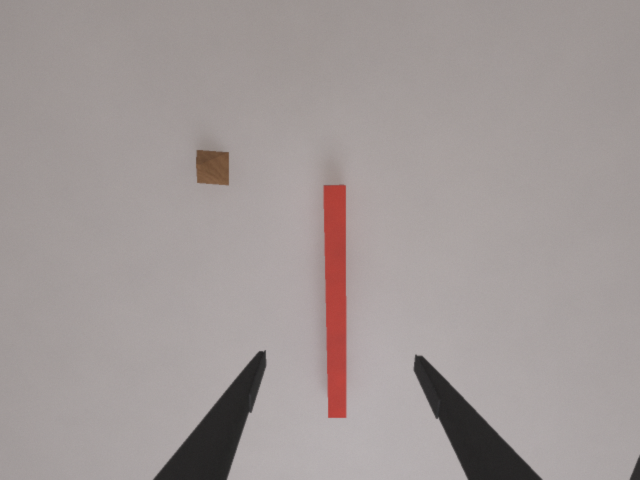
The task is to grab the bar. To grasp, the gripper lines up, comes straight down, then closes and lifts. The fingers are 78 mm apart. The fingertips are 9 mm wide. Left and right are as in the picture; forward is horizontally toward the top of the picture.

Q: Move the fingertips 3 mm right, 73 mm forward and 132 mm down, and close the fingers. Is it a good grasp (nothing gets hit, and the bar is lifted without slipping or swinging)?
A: Yes.
